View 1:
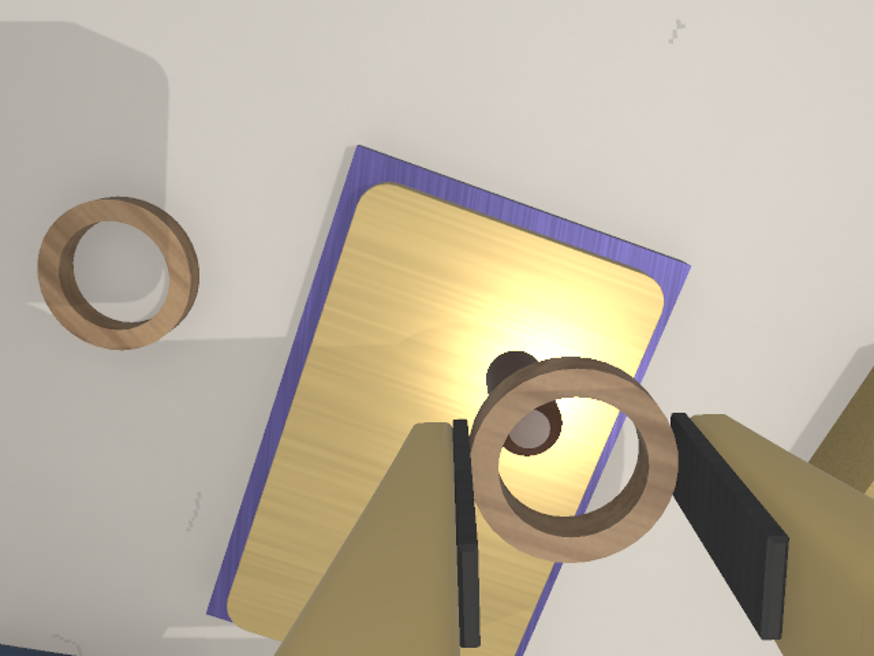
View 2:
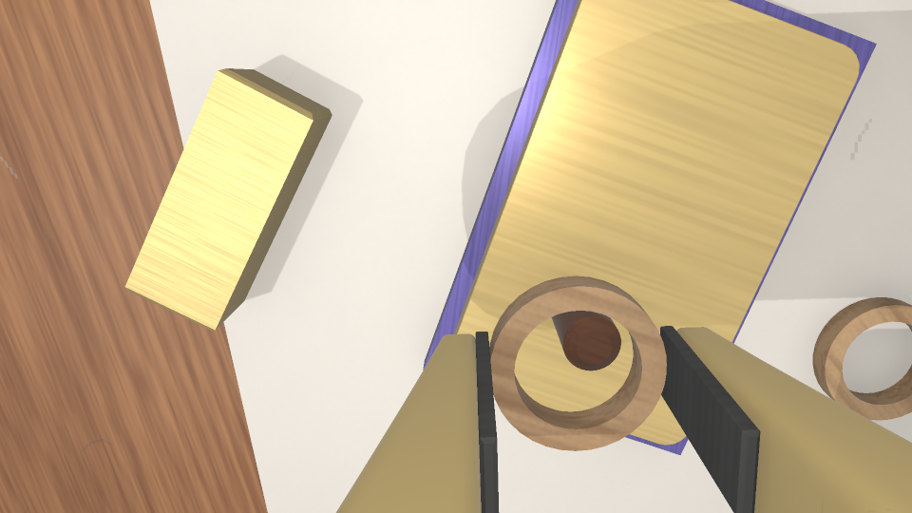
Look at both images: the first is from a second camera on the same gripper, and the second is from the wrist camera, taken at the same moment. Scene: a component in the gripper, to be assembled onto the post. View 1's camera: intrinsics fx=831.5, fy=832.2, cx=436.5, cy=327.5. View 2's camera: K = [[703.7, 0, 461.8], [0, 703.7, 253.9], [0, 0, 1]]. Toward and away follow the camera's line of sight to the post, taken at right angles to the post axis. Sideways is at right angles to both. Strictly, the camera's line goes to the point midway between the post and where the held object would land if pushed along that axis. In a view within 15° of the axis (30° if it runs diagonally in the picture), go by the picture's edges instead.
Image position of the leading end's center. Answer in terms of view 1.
(566,451)
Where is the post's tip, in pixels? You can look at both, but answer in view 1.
(529,429)
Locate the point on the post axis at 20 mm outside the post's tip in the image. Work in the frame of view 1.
(546,490)
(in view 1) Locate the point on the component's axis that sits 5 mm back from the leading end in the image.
(572,466)
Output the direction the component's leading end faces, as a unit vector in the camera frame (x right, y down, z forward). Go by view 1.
[0.01, -0.24, 0.97]
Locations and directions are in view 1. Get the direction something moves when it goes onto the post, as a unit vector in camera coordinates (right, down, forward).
[0.01, -0.24, 0.97]
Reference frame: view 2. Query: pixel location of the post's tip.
(594,348)
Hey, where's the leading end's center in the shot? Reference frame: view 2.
(572,356)
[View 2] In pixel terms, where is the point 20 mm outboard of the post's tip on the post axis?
(619,401)
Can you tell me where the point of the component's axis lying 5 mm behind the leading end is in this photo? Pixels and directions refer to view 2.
(577,368)
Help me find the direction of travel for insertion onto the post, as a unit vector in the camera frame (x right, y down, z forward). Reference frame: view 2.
[0.01, -0.24, 0.97]
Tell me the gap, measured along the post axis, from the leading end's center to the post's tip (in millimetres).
5.8 mm
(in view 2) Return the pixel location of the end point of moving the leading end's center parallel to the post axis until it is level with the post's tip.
(567,342)
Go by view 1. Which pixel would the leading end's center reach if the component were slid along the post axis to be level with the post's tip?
(561,435)
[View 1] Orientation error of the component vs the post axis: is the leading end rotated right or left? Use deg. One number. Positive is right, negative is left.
0
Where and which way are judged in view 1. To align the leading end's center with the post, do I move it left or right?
Left
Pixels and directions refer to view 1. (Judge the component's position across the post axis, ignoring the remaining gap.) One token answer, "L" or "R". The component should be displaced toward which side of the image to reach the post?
L
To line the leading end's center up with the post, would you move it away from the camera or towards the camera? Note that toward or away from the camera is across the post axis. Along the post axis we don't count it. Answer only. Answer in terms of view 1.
Towards
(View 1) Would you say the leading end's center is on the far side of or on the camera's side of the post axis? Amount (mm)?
Far side, 2.3 mm
